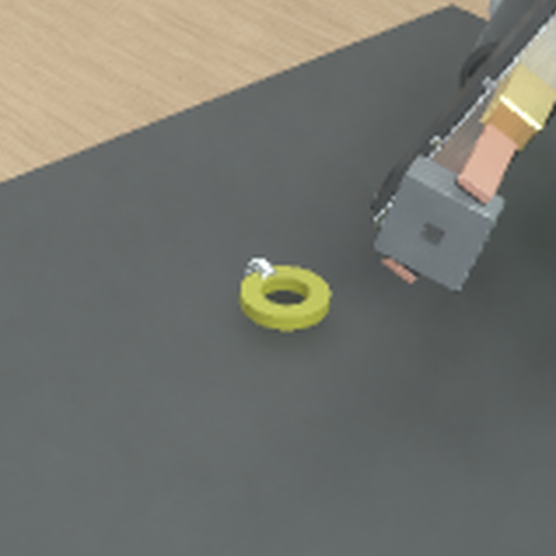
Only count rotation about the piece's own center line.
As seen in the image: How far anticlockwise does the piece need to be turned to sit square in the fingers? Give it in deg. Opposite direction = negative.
-14.0

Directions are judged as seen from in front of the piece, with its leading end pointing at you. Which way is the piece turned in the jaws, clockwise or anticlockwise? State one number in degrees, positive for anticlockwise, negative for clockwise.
+14.0

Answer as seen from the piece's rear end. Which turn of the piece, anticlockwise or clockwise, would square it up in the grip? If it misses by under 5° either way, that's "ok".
anticlockwise

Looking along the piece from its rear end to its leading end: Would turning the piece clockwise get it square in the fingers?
no
